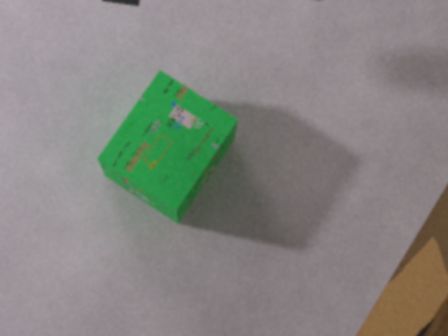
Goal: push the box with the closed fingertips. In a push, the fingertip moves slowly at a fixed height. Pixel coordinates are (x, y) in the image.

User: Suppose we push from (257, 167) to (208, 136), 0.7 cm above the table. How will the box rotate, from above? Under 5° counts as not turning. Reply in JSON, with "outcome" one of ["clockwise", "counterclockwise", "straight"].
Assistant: {"outcome": "counterclockwise"}

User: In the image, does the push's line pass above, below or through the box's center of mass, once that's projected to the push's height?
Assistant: Above it

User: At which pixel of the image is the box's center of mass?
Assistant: (169, 148)

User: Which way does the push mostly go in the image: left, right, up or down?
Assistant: left
